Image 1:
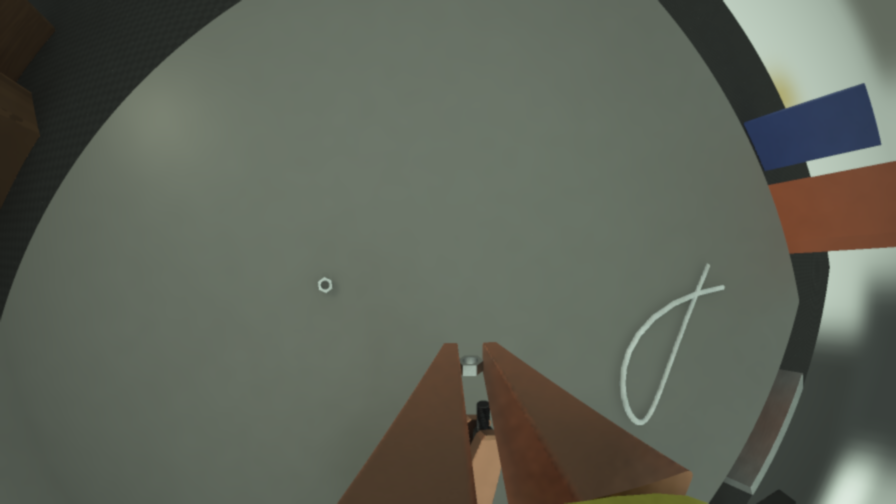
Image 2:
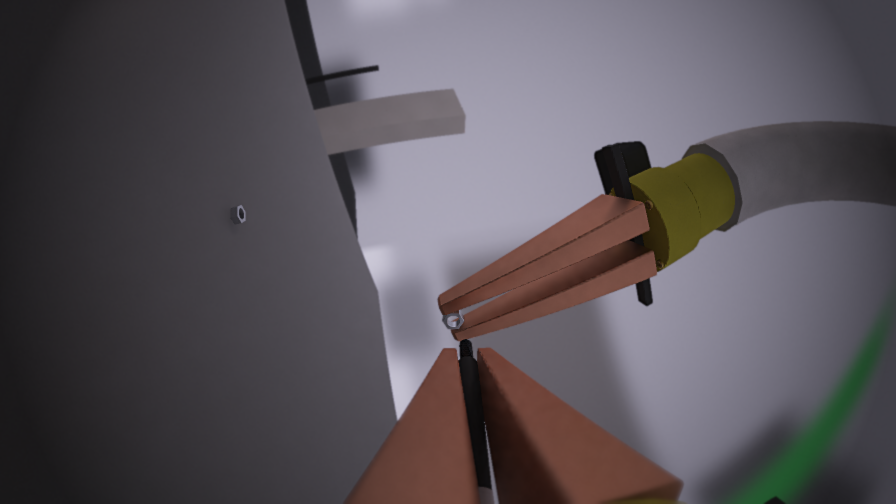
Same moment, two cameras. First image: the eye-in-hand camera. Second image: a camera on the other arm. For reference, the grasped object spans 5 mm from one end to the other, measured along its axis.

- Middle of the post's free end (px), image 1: (483,403)
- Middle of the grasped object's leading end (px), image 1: (470,370)
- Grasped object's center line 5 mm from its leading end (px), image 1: (470,360)
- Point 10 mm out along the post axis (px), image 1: (483,384)
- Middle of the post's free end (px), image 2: (465,344)
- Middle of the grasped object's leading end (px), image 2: (453,321)
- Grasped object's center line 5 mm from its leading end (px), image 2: (453,316)
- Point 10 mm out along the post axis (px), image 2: (464,332)
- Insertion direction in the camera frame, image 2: [0.00, 0.33, -0.94]
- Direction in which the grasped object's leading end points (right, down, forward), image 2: [0.00, 0.33, -0.94]
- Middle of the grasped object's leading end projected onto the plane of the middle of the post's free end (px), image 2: (453,338)
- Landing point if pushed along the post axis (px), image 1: (471,399)
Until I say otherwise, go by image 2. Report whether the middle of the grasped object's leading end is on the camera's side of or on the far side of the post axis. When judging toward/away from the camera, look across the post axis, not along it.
Camera's side
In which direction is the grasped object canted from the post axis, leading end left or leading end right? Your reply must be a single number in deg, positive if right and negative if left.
0
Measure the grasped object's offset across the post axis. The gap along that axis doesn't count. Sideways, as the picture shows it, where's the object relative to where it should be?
Too far left
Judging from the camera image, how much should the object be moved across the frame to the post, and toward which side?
5.2 mm toward the right
